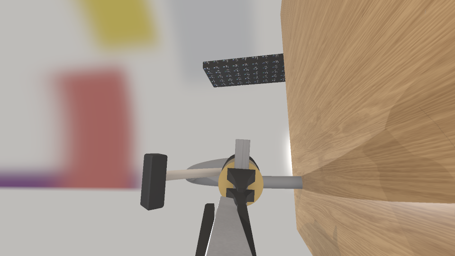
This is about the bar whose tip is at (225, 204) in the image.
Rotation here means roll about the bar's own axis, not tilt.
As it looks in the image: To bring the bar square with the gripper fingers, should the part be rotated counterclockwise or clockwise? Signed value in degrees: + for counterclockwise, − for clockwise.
11
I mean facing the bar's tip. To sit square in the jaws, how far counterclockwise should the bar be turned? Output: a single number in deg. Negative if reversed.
-11
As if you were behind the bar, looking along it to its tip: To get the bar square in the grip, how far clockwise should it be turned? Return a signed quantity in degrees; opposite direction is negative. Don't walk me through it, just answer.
-11
